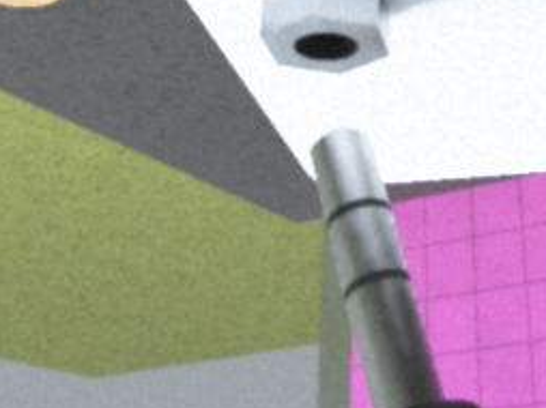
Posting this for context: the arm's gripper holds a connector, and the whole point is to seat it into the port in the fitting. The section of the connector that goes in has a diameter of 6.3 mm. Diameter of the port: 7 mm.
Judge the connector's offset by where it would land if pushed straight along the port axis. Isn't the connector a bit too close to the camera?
No
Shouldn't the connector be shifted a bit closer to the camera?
Yes
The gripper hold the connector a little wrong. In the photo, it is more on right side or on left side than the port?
Right side
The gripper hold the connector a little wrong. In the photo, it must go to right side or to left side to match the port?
Left side
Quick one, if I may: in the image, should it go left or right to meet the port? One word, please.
left
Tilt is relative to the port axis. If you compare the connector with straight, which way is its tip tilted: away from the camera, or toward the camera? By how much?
Away from the camera, 12 degrees
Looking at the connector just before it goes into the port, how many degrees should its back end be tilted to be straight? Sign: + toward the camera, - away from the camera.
-12°
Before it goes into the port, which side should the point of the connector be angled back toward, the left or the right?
It should be angled back toward the right.
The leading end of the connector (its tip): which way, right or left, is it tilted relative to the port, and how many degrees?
Left, 14°
